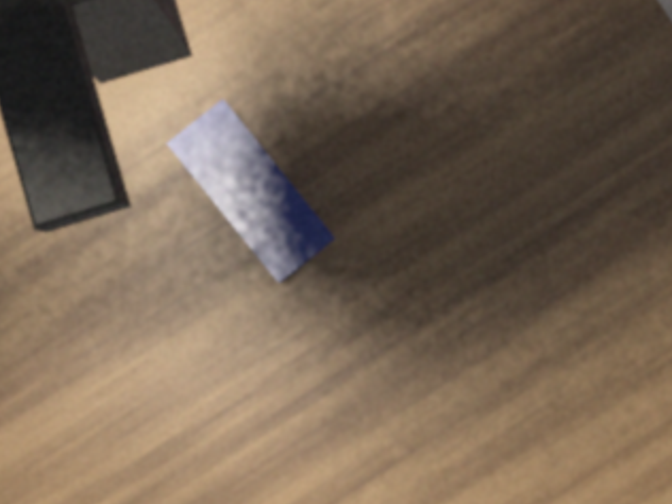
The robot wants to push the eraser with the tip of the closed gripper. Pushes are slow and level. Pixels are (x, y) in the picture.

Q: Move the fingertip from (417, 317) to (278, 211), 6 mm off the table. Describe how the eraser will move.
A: It slides along with almost no turn.
